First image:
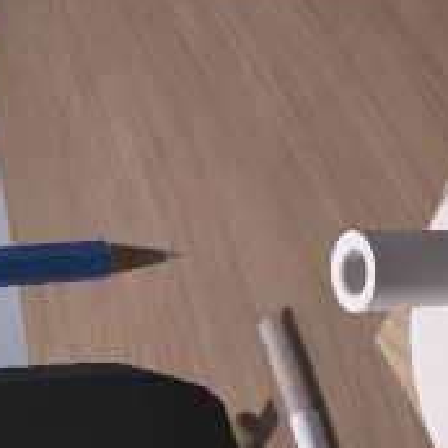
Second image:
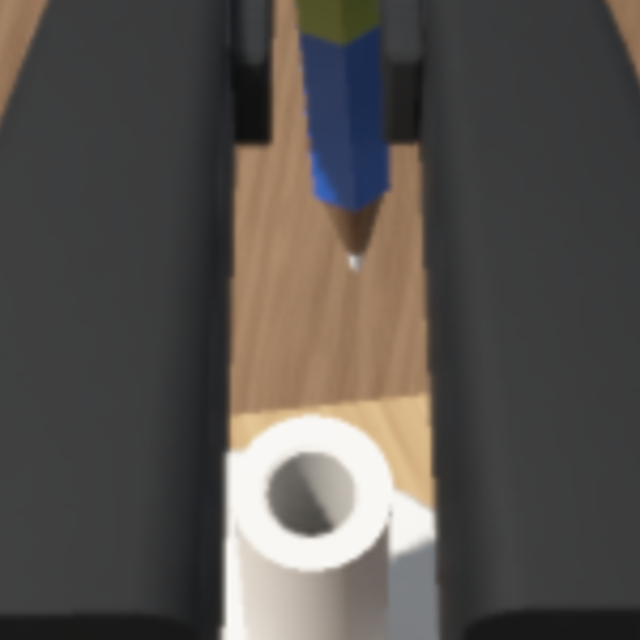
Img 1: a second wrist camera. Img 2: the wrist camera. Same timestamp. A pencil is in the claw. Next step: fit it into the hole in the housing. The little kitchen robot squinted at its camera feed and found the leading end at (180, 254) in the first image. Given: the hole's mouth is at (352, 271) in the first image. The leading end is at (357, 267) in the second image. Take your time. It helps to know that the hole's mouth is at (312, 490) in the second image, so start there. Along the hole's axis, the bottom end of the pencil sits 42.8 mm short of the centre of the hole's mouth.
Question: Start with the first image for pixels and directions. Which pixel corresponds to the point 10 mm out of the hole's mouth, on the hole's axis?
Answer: (316, 273)

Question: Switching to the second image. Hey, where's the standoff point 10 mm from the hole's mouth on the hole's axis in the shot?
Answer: (311, 448)

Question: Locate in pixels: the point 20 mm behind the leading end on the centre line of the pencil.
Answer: (348, 142)

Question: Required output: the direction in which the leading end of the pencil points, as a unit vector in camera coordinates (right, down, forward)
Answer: [0.04, 0.68, 0.73]

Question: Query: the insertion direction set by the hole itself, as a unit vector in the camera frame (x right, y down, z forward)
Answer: [0.00, 0.68, 0.74]

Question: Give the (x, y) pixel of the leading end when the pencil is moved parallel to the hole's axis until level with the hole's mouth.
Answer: (354, 473)

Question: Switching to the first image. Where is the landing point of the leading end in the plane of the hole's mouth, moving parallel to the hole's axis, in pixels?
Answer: (357, 249)

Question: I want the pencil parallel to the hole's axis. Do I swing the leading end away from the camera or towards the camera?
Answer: Away

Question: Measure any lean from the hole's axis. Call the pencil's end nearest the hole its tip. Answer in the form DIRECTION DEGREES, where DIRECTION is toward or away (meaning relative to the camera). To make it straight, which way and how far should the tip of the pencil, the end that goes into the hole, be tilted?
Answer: away 2

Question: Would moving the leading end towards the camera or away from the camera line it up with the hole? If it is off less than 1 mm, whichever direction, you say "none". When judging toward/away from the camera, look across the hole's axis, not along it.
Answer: Away

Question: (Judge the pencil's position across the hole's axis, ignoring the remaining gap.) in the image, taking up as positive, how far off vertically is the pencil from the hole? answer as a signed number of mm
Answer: +4.6 mm

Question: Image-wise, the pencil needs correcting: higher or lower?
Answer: Lower

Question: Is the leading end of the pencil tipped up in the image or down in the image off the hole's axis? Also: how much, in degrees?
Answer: 2° up
